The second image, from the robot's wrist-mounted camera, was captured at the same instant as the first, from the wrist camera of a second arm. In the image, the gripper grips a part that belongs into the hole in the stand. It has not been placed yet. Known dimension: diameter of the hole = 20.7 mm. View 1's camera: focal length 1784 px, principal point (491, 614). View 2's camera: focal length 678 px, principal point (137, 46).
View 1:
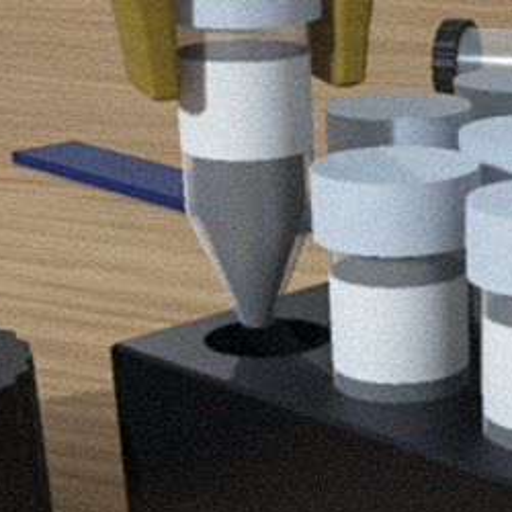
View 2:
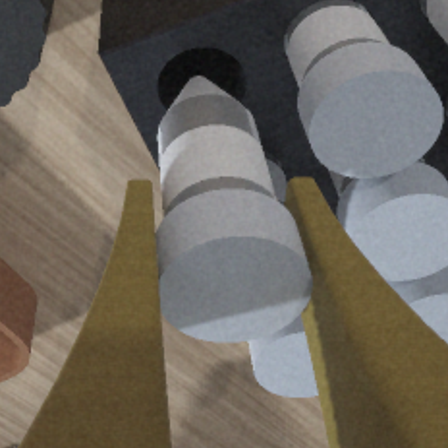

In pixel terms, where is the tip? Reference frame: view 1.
(257, 322)

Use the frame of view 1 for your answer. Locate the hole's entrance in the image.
(268, 337)

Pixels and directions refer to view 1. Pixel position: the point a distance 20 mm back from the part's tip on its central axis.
(250, 197)

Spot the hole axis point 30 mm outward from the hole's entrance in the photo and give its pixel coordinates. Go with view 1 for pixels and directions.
(255, 147)

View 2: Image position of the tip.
(198, 85)

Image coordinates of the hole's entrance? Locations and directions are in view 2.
(201, 86)

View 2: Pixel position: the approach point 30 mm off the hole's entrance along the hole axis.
(216, 172)

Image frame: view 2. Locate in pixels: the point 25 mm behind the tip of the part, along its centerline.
(210, 157)

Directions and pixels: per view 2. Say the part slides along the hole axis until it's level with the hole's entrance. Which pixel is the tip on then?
(197, 80)

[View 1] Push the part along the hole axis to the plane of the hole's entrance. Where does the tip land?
(258, 335)

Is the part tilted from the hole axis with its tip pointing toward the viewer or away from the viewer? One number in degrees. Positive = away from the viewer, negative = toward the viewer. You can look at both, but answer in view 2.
-1

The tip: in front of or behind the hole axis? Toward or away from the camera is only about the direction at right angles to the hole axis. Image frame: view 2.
in front

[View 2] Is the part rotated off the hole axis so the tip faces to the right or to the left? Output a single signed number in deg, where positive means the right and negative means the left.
0

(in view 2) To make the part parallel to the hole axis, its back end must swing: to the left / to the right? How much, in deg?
0 deg

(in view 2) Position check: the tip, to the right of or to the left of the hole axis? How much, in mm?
0.8 mm left

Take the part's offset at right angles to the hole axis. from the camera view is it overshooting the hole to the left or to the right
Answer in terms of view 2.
to the left
